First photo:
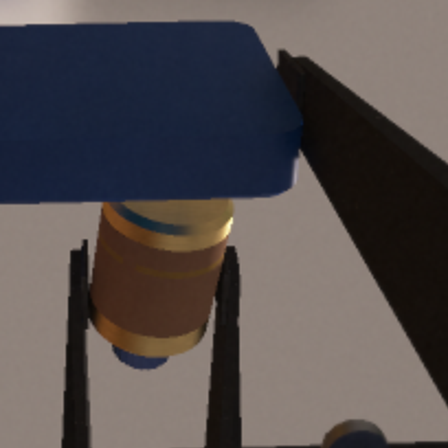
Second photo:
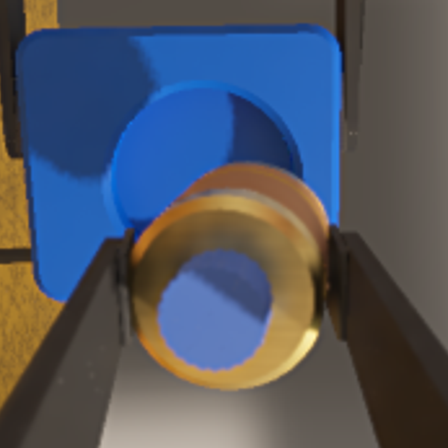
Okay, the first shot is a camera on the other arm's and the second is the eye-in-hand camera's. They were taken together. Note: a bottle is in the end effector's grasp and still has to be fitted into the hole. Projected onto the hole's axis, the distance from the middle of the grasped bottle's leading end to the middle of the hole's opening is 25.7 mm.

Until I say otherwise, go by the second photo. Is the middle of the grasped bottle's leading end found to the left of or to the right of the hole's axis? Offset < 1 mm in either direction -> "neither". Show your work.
Leading end at (250, 240), hole at (202, 183)
Gap along the axis ≈ 25.7 mm
Pushed straight in, it lands at (247, 218)
Its miss has a component of 43.9 px to the right
Scale that way ≈ 3.99 px/mm
Offset = 43.9 / 3.99 = 11.0 mm
=> Right

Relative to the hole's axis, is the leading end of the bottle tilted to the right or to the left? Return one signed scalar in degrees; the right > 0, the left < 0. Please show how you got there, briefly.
Leading end at (250, 240)
50 mm back along its center line: (218, 306)
If it were straight, that would be at (260, 305)
The difference has a component of 41.8 px to the left
At about 5.82 px/mm, that's 41.8 / 5.82 = 7.2 mm
Its rear end leans asin(7.2 / 50) = 8° that way, so its leading end points to the right
=> +8

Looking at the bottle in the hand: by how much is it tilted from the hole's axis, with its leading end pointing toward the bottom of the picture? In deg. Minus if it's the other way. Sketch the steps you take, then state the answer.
Leading end at (250, 240)
50 mm back along its center line: (218, 306)
If it were straight, that would be at (260, 305)
The difference has a component of 2.4 px toward the bottom of the picture
At about 5.57 px/mm, that's 2.4 / 5.57 = 0.4 mm
Its rear end leans asin(0.4 / 50) = 0° that way
=> 0

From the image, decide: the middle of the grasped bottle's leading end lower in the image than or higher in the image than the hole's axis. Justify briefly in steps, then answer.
Leading end at (250, 240), hole at (202, 183)
Gap along the axis ≈ 25.7 mm
Pushed straight in, it lands at (247, 218)
Its miss has a component of 34.8 px toward the bottom of the picture
Scale that way ≈ 3.95 px/mm
Offset = 34.8 / 3.95 = 8.8 mm
=> Lower
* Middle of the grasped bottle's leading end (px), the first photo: (170, 191)
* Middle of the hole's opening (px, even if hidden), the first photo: (131, 124)
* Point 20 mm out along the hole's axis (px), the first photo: (132, 191)
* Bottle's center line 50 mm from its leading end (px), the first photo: (144, 330)
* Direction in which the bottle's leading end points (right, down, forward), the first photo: [0.13, -0.90, -0.42]
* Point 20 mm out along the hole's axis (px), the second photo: (201, 197)
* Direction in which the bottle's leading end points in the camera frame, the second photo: [0.12, -0.28, 0.95]
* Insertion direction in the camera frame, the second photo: [-0.02, -0.28, 0.96]
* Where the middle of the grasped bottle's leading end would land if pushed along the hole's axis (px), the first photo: (171, 107)
